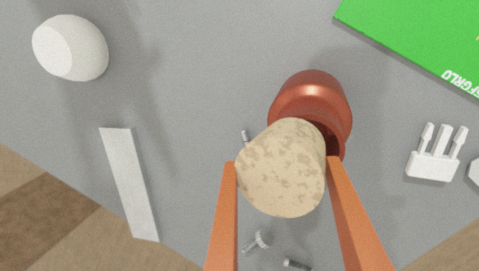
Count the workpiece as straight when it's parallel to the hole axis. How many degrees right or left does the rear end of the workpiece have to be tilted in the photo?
7° right.

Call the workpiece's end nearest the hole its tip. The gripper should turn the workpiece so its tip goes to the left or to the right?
So the tip goes to the left.

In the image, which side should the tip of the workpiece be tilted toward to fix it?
Left

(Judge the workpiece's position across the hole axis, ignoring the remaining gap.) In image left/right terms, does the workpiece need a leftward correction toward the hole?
No

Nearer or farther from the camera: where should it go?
farther

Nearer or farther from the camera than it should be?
nearer
